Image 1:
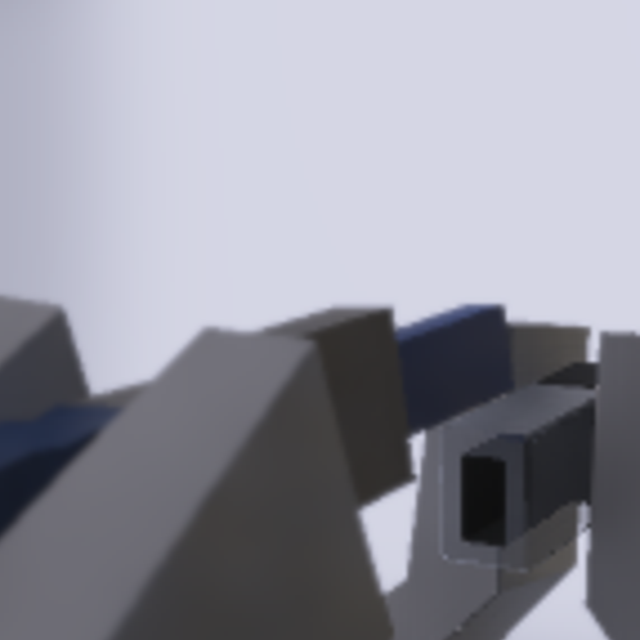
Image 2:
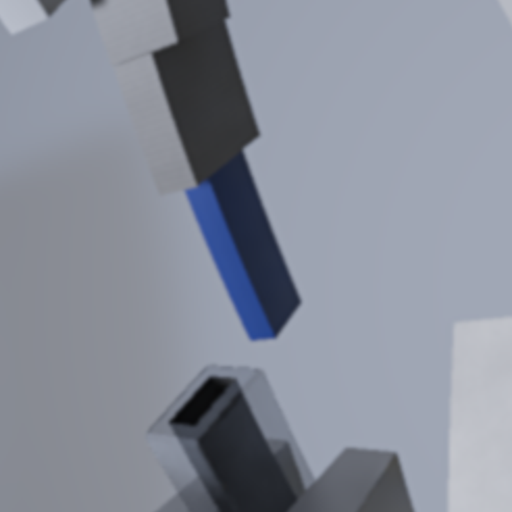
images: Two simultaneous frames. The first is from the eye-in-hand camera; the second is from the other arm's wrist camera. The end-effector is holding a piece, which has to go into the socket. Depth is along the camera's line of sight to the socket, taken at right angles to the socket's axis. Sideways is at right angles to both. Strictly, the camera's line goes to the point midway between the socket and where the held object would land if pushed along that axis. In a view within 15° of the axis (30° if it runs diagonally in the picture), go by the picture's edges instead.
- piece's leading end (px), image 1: (490, 345)
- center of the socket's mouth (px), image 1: (483, 501)
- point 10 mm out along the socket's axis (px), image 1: (422, 537)
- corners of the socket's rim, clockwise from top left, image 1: (459, 453), (505, 459), (506, 547), (461, 541)
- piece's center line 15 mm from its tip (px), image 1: (386, 389)
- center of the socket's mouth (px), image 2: (202, 400)
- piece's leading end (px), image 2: (277, 322)
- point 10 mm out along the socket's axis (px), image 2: (156, 299)
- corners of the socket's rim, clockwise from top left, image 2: (209, 375), (237, 377), (195, 426), (167, 422)
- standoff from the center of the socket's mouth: 0.3 mm
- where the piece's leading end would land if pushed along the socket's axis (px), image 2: (278, 324)
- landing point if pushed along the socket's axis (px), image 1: (492, 345)
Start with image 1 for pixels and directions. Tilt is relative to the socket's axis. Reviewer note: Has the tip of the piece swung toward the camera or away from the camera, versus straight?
The tip has swung 3° toward the camera.
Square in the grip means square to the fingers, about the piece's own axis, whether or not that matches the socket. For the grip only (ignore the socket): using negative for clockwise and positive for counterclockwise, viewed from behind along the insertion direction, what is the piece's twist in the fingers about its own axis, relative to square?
7°
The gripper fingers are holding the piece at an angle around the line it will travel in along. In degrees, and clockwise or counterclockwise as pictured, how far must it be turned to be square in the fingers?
7 degrees, clockwise
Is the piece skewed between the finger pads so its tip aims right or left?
right
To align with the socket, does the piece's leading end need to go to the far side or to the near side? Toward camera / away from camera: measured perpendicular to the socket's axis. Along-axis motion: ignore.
far side
